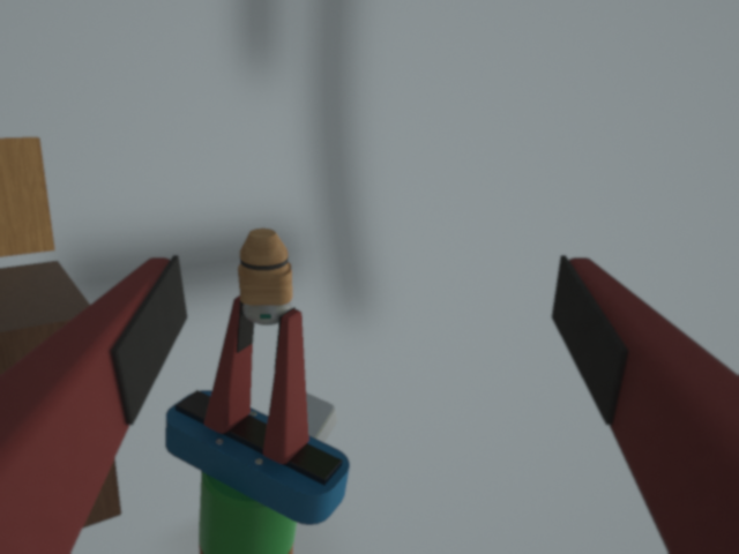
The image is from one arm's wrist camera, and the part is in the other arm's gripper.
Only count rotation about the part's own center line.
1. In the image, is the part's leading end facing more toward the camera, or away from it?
Toward

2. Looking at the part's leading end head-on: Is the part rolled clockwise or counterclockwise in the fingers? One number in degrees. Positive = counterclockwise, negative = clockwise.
31

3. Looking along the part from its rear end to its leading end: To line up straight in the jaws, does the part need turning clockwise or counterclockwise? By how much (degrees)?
Counterclockwise, 31°
